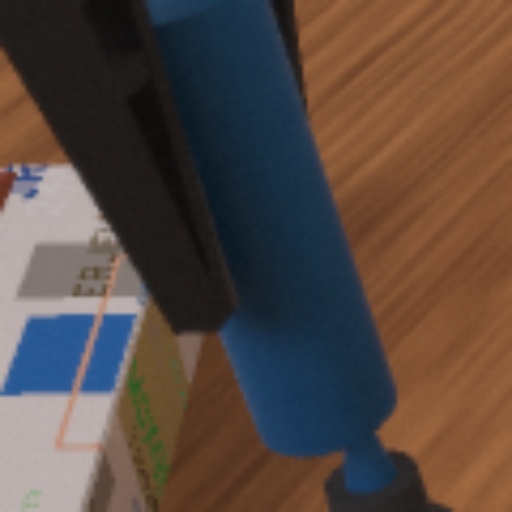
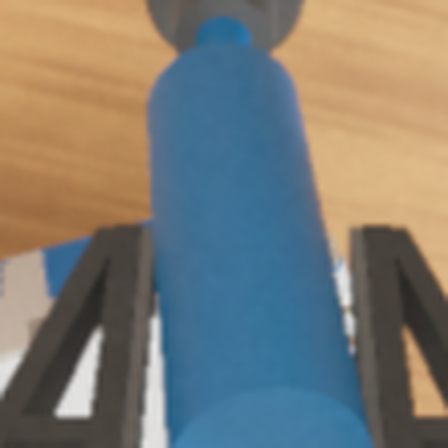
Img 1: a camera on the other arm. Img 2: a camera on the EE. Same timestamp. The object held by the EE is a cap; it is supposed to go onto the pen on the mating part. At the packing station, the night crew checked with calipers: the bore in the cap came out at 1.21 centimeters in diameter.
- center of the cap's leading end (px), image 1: x=328, y=413
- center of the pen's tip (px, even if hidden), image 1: x=357, y=431
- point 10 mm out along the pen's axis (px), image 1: x=332, y=346
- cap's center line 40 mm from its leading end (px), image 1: x=196, y=49
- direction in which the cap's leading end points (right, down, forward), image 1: [0.20, 0.78, 0.59]
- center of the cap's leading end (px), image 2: x=222, y=107
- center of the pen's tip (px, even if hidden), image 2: x=222, y=71
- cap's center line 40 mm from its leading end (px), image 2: x=263, y=411
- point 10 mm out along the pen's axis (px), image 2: x=220, y=130
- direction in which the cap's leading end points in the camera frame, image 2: [-0.09, -0.37, 0.92]
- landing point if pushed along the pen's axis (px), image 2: x=223, y=93
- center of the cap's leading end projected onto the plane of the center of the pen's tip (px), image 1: x=334, y=432

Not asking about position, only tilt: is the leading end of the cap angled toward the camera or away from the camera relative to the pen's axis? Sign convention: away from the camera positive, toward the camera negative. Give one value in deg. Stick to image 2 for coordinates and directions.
0.0

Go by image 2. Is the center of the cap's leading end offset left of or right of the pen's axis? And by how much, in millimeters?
0 mm

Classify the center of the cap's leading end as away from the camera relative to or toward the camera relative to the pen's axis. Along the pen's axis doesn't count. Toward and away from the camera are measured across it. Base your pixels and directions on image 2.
away

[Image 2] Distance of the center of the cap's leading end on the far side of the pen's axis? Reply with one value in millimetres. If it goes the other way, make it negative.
2
